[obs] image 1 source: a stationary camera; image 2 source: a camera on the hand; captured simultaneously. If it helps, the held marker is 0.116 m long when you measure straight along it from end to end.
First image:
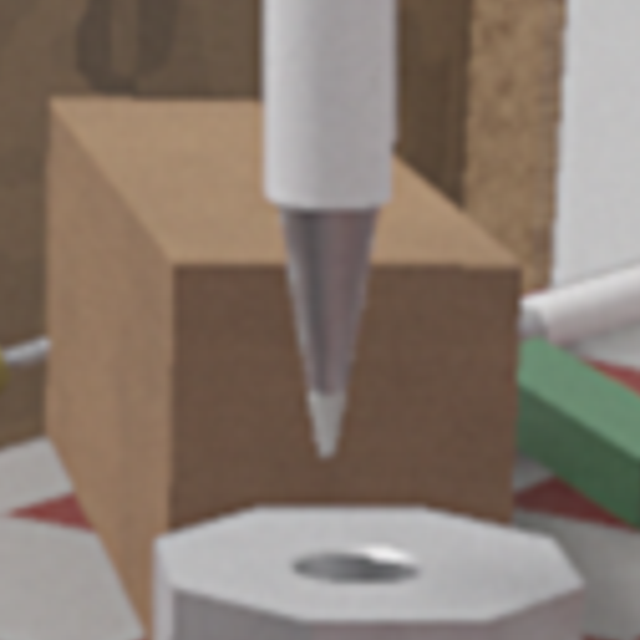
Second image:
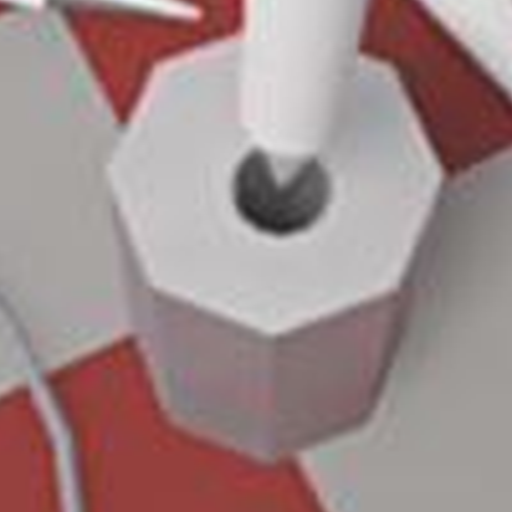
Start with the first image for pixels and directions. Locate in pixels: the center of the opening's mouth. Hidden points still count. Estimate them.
[356, 566]
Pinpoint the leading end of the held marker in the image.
[326, 453]
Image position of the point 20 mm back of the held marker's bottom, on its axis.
[328, 238]
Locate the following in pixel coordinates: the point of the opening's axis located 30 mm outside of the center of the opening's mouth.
[368, 246]
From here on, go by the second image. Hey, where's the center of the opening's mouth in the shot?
[280, 187]
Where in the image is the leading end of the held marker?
[282, 181]
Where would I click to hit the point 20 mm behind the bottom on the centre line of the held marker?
[290, 119]
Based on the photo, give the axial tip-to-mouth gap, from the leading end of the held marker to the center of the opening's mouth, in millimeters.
11.1
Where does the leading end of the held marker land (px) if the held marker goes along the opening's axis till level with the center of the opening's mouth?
[281, 215]
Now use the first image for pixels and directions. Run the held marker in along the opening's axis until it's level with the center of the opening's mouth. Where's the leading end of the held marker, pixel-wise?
[322, 570]
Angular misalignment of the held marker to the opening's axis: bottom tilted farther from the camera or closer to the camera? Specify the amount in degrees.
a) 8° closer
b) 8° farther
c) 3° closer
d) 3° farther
d
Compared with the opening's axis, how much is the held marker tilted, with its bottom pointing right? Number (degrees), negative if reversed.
+1
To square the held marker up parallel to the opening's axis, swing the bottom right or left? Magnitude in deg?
1° left
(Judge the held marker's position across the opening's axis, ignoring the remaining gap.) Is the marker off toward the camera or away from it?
toward
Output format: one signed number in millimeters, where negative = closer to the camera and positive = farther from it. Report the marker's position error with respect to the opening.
-1.9
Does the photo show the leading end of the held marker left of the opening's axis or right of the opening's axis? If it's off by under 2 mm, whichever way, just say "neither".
Left
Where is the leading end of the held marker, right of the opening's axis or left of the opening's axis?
Left
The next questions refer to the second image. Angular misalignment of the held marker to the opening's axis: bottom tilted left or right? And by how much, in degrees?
2° left
